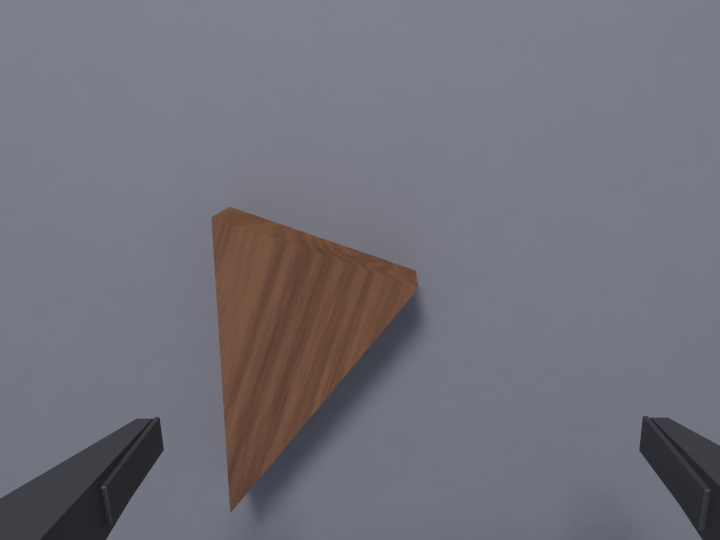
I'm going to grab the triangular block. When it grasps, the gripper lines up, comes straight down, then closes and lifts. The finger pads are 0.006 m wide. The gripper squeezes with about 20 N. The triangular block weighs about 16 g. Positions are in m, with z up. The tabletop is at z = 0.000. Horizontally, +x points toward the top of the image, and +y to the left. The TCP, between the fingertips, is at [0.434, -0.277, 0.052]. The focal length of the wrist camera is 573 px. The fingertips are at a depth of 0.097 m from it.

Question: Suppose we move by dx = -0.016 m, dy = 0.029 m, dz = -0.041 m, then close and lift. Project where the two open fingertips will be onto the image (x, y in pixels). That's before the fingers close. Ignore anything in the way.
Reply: [114, 400] and [438, 399]

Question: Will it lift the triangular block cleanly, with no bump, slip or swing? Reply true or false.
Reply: true

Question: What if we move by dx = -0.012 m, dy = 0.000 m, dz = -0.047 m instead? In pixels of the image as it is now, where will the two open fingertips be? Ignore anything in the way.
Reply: [236, 376] and [555, 374]

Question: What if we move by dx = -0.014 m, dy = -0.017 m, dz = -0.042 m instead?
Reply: [298, 393] and [630, 392]

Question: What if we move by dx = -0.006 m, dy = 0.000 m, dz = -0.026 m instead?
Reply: [210, 396] and [585, 394]
